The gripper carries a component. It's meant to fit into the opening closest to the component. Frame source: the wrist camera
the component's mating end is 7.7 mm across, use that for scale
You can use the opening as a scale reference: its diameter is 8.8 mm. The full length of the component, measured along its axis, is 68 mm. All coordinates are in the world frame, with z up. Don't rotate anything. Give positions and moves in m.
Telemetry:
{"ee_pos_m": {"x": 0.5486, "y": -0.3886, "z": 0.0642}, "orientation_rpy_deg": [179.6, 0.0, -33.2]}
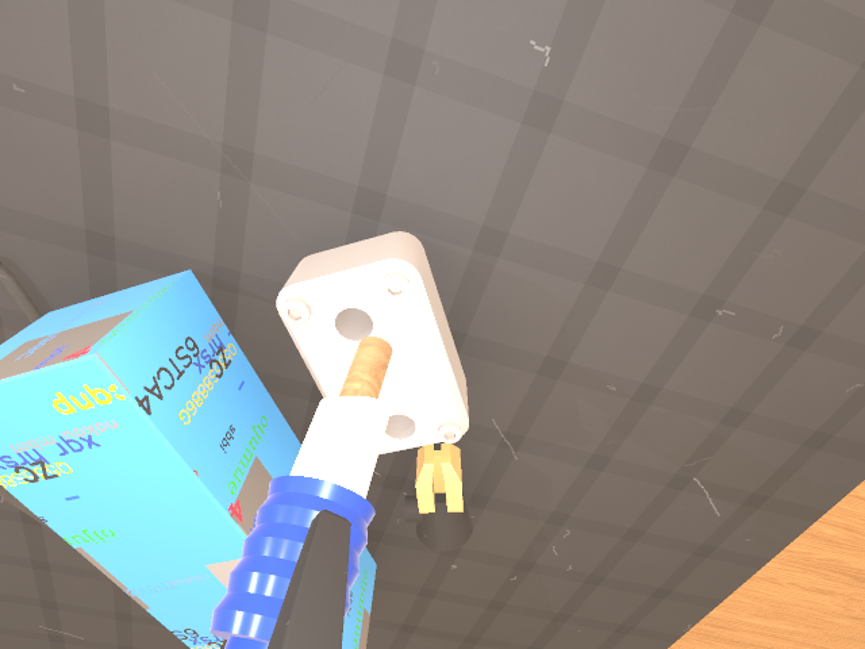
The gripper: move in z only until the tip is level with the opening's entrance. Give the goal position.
{"x": 0.5486, "y": -0.3886, "z": 0.0605}
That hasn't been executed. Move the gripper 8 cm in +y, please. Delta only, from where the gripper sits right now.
{"x": 0.0000, "y": 0.0800, "z": 0.0000}
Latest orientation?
[179.6, 0.0, -33.2]
